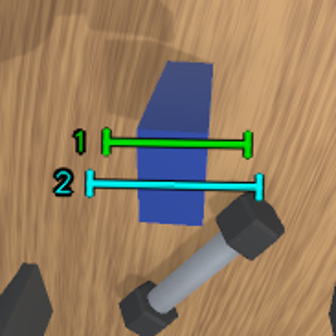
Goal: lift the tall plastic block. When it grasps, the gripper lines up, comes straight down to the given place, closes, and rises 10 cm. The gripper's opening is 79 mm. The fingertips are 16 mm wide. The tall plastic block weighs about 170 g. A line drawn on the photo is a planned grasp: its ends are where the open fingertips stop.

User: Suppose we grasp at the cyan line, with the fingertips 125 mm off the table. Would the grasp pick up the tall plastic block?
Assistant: No
